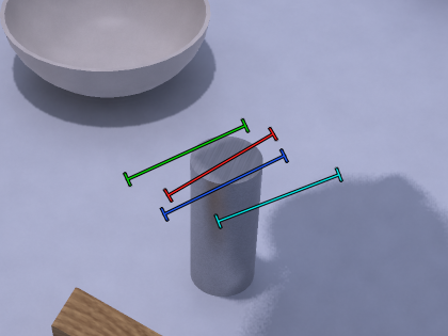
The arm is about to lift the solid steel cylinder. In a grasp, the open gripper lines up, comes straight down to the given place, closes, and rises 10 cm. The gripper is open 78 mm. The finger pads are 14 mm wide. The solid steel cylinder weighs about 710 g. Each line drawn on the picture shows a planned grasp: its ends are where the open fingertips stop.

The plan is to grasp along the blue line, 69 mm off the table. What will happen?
It's held firmly, and lifts cleanly.
